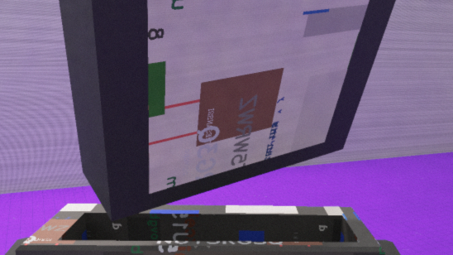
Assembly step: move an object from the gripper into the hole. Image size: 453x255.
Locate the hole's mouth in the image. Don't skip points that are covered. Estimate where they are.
[214, 226]

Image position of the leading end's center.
[225, 160]

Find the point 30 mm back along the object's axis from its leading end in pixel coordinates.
[241, 48]

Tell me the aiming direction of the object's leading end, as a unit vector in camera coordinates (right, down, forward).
[-0.18, 0.68, 0.71]

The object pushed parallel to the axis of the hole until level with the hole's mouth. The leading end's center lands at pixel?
[225, 218]

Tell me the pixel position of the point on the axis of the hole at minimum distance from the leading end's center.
[214, 165]

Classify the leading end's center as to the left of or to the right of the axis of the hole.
right

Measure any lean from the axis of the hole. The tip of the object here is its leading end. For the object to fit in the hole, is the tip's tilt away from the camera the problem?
Yes

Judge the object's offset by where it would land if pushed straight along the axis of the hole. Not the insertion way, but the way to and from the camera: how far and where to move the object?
6.7 mm closer to the camera

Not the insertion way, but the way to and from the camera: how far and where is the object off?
6.7 mm too far from the camera

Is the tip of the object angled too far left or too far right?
Too far left

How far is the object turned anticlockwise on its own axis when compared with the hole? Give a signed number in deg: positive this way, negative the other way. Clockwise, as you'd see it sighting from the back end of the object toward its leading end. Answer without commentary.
33
